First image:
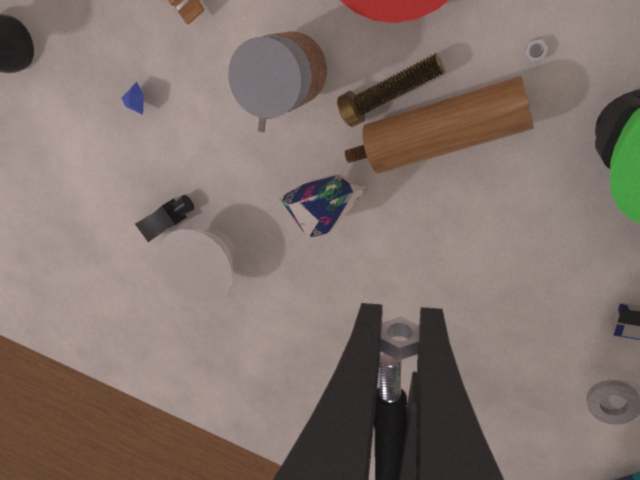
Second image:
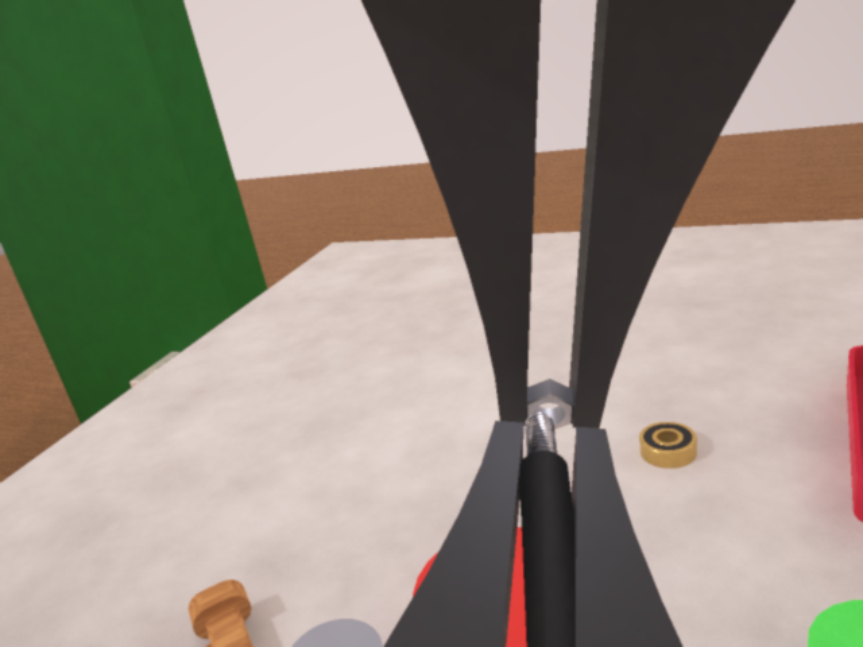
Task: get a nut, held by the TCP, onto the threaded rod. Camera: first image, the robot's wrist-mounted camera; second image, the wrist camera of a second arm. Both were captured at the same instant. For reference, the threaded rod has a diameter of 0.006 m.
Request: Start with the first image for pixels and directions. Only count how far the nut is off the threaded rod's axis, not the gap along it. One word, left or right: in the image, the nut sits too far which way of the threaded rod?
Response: right

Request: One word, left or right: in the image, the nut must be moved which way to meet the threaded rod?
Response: left

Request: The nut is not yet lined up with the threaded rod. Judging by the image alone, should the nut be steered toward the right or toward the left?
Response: Toward the left

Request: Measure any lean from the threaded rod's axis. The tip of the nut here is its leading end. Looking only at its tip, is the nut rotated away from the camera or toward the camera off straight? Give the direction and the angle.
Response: Away from the camera, 7°

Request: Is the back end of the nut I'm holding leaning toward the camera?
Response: Yes.

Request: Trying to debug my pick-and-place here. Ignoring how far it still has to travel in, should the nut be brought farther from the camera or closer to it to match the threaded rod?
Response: Closer
